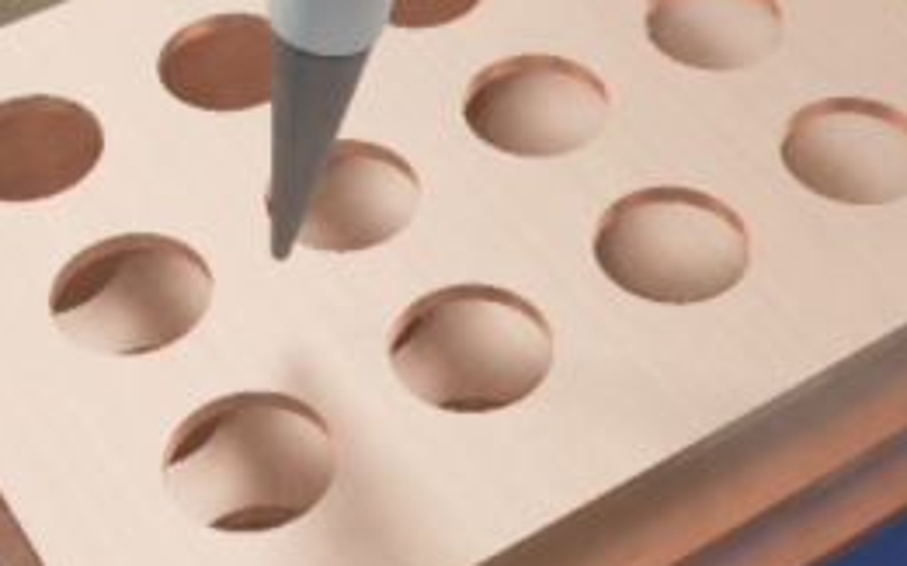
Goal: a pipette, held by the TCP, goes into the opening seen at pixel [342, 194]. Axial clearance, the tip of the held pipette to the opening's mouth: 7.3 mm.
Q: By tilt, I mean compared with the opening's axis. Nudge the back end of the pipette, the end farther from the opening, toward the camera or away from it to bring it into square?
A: Away from it
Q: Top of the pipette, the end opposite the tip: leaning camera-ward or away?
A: Camera-ward
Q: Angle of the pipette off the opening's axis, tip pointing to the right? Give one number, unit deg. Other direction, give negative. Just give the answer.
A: -10.0
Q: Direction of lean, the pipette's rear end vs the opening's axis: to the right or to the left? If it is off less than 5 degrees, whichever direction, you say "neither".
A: right
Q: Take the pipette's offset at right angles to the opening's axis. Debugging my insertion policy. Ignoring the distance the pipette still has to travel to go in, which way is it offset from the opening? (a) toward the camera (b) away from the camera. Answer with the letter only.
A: a
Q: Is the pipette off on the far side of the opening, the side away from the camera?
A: No
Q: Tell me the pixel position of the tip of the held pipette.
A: [280, 253]
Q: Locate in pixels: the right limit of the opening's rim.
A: [420, 188]
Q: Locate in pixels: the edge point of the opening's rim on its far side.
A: [338, 139]
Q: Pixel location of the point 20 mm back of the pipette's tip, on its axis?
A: [310, 98]
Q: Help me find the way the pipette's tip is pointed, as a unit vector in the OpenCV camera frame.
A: [-0.18, 0.75, 0.63]
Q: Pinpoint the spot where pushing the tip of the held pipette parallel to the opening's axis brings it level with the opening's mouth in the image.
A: [284, 309]
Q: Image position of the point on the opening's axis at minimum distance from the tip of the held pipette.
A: [339, 139]
